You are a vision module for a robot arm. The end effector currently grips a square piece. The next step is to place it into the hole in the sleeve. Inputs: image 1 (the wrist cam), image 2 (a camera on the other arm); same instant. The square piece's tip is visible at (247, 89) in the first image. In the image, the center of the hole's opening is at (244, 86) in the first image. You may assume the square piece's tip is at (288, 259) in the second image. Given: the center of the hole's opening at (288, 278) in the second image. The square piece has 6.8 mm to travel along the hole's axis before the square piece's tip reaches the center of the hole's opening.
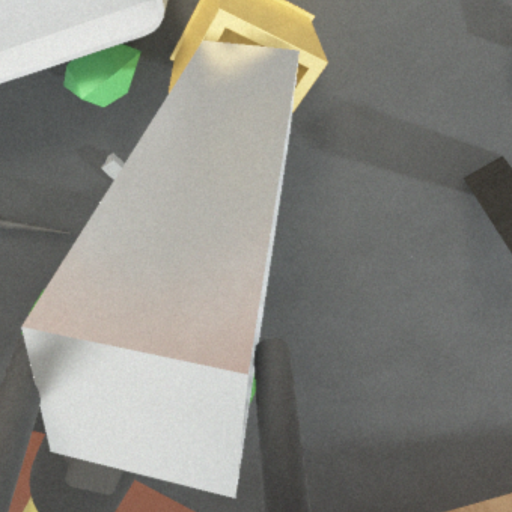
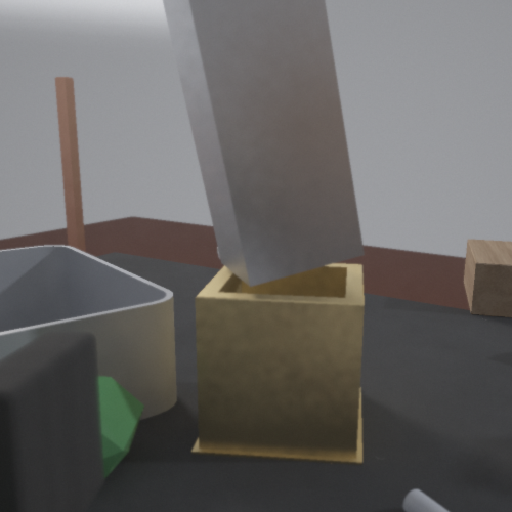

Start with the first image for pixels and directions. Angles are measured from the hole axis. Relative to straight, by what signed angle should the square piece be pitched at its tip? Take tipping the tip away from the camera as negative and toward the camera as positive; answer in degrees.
+4°
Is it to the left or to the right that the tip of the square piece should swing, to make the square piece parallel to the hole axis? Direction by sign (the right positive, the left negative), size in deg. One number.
-11
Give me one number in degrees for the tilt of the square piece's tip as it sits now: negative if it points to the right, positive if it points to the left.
-11°
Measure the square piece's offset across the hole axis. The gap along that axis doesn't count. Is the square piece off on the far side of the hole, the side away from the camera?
No
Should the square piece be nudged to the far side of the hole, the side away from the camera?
Yes
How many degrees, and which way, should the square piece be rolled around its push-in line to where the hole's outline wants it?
26° clockwise.
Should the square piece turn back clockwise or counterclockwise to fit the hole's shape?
clockwise
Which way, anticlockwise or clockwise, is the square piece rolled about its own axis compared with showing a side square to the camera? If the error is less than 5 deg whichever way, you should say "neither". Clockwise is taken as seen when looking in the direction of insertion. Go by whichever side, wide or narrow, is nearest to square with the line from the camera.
anticlockwise
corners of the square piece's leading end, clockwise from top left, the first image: (202, 40), (299, 50), (289, 135), (201, 123)
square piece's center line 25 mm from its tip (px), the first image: (238, 115)
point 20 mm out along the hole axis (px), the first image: (246, 108)
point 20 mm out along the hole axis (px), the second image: (289, 224)
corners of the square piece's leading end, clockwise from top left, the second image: (221, 263), (319, 237), (364, 254), (250, 286)
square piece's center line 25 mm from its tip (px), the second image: (275, 192)
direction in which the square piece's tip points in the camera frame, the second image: [0.17, 0.95, 0.27]
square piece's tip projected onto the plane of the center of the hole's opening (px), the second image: (288, 277)
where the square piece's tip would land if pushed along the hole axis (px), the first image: (246, 82)
